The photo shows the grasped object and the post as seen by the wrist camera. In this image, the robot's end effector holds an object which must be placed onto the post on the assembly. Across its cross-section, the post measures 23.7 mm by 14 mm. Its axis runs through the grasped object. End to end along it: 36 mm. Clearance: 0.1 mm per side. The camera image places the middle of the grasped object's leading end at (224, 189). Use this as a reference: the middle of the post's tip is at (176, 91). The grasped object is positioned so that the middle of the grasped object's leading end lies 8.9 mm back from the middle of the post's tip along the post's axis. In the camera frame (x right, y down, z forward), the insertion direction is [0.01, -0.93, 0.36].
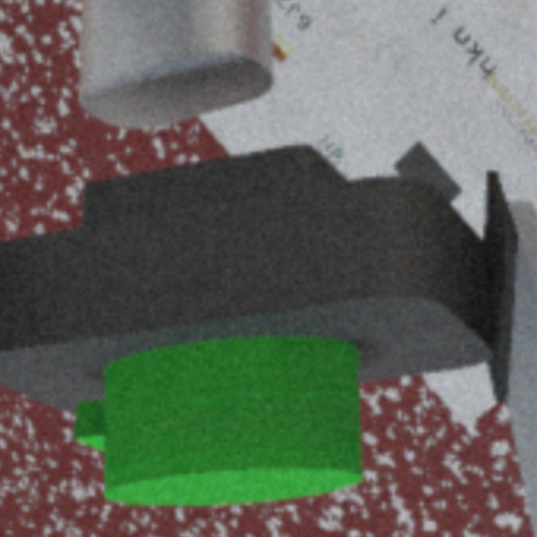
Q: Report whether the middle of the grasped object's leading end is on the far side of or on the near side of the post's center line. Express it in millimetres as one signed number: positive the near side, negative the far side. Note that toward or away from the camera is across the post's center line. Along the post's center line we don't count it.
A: -8.4
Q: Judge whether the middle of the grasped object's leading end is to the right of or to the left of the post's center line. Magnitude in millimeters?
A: Right, 5.7 mm
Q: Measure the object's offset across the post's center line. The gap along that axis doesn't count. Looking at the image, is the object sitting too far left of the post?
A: No
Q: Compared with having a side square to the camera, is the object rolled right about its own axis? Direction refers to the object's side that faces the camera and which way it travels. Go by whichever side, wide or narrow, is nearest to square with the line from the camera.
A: No
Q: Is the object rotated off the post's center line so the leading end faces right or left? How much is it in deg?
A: 0 degrees
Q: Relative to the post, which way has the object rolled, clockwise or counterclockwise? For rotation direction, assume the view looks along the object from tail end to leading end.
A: Clockwise
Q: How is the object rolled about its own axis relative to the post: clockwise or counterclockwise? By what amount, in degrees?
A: Clockwise, 8 degrees
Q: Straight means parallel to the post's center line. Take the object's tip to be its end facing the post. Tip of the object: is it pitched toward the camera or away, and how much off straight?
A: Toward, 3°
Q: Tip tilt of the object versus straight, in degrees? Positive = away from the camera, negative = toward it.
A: -3°
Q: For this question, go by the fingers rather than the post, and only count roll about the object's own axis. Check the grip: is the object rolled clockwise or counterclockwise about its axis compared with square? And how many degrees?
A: Counterclockwise, 22 degrees
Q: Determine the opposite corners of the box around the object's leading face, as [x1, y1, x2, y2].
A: [78, 140, 367, 232]
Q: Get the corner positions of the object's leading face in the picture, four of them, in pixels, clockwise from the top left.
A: (78, 183), (309, 140), (367, 195), (150, 232)
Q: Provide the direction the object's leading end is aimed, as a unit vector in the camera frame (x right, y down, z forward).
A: [0.00, -0.95, 0.32]
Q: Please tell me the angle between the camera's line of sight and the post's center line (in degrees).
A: 63 degrees
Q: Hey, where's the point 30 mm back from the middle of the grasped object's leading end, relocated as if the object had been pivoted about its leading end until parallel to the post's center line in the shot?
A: (227, 431)
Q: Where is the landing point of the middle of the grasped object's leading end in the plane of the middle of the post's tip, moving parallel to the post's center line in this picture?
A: (223, 122)
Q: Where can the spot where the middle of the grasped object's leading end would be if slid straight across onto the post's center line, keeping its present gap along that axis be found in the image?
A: (176, 160)
